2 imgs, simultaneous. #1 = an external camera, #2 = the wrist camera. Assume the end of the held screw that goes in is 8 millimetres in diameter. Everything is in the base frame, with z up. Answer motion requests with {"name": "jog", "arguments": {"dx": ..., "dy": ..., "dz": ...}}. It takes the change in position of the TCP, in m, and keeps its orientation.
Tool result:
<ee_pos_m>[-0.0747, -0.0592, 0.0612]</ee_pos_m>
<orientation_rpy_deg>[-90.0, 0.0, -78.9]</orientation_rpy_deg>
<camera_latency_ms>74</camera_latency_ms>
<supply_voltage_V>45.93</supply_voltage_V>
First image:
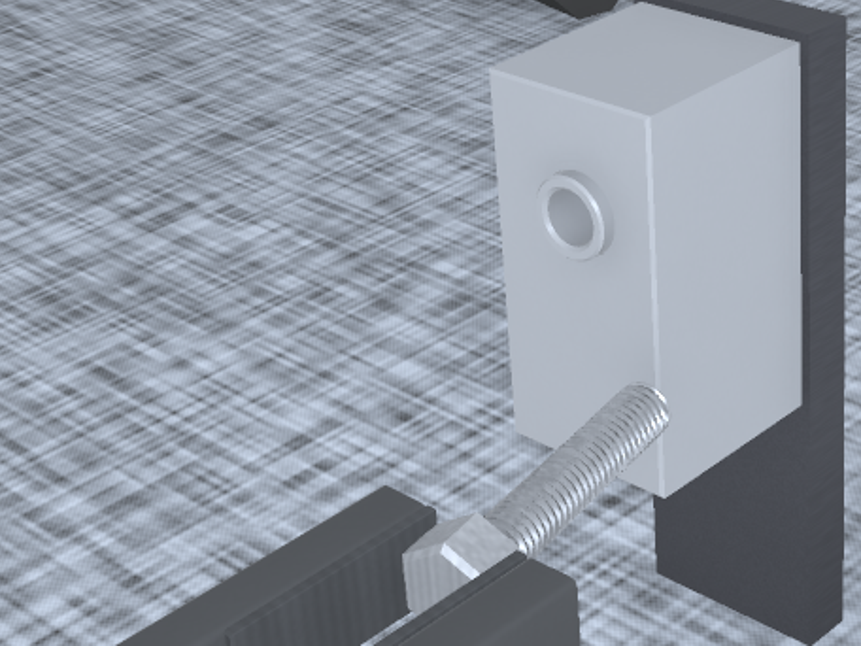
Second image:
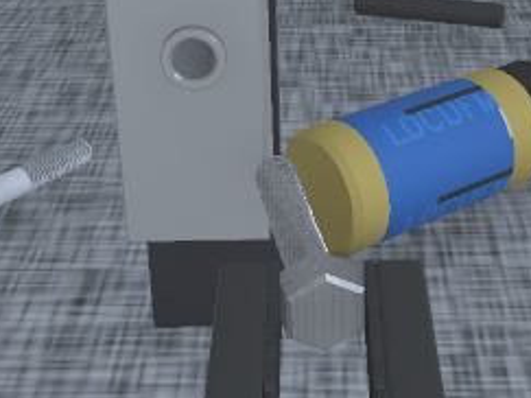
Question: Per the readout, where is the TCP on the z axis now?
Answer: 0.0612
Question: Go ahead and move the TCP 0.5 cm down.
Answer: {"name": "jog", "arguments": {"dx": 0.0000, "dy": 0.0000, "dz": -0.0050}}
